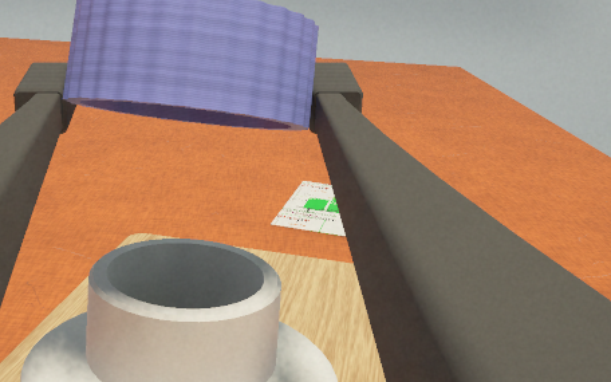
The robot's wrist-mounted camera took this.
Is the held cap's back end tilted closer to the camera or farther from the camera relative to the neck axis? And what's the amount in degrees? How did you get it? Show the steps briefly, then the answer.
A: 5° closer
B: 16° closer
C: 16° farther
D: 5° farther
If it were straight, the held cap would be seen about 78° from end-on
It's seen about 94° from end-on
Its back end leans 94 - 78 = 16° farther from the camera, so its leading end points closer to the camera
So: C
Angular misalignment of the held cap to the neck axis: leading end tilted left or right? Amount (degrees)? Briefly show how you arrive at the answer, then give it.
Leading end at x=185, y=115
10 mm back along its center line: x=192, y=58
If it were straight, that would be at x=188, y=58
The difference has a component of 3.9 px right
At about 5.79 px/mm, that's 3.9 / 5.79 = 0.7 mm
Its back end leans asin(0.7 / 10) = 4° that way, so its leading end points left
So: 4° left
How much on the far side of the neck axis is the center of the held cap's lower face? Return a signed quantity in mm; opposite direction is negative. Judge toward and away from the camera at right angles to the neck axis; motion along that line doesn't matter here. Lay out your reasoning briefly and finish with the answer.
Leading end at x=185, y=115, neck at x=185, y=272
Gap along the axis ≈ 31.1 mm
Pushed straight on, it lands at x=177, y=286
Its miss has a component of 14.1 px closer to the camera
Scale that way ≈ 2.31 px/mm
Offset = 14.1 / 2.31 = 6.1 mm
So: -6.1
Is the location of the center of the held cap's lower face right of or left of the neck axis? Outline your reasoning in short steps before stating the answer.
Leading end at x=185, y=115, neck at x=185, y=272
Gap along the axis ≈ 31.1 mm
Pushed straight on, it lands at x=177, y=286
Its miss has a component of 7.6 px left
Scale that way ≈ 5.48 px/mm
Offset = 7.6 / 5.48 = 1.4 mm
So: Left
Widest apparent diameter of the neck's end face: 185 px
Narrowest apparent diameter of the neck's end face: 76 px
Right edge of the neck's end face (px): x=277, y=276
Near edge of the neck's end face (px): x=183, y=315
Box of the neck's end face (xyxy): [92, 238, 277, 315]
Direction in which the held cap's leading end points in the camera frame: [-0.12, 0.98, -0.13]
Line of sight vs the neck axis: 67°
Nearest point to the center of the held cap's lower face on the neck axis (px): x=193, y=108
